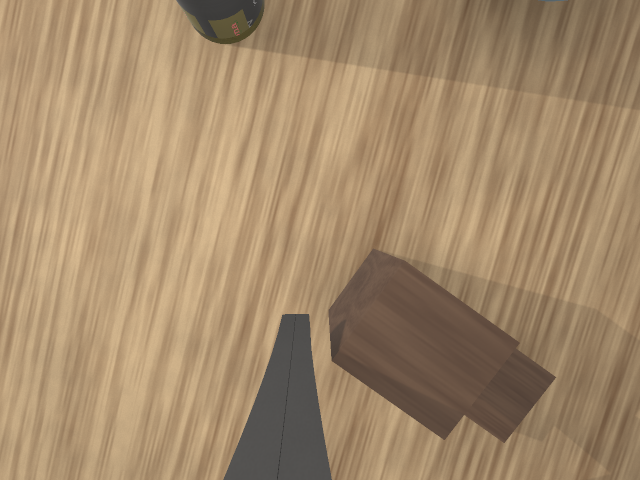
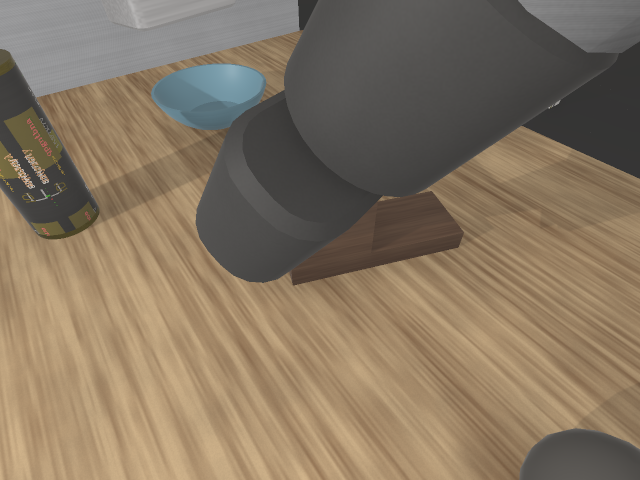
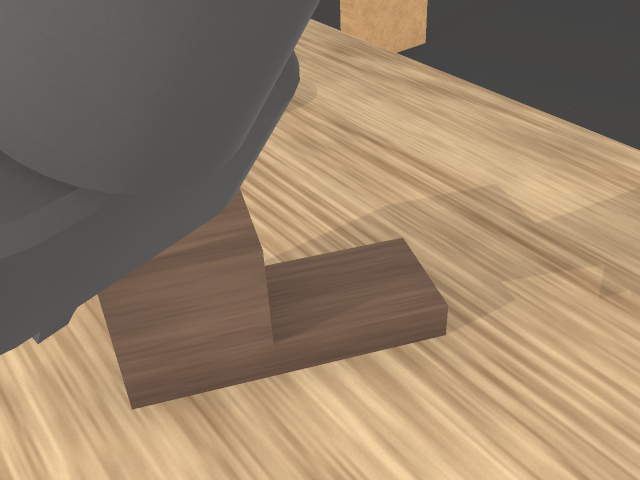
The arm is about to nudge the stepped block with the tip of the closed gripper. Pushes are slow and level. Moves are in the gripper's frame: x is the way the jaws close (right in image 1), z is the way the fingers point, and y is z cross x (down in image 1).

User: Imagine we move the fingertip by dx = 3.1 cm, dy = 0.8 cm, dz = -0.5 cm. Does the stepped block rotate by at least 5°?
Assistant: No

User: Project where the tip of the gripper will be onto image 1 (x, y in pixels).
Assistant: (361, 337)

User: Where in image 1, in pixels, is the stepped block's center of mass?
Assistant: (421, 335)

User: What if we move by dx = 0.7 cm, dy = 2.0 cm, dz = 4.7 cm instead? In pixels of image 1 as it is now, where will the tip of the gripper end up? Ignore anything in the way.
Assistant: (313, 278)

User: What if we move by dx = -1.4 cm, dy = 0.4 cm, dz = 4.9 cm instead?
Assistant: (280, 260)

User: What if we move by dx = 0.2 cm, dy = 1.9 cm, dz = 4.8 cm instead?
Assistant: (307, 275)

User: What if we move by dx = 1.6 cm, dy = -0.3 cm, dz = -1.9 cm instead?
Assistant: (329, 352)

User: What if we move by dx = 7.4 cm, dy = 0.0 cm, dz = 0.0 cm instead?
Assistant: (448, 316)

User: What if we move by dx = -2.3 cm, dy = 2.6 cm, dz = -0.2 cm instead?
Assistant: (257, 352)
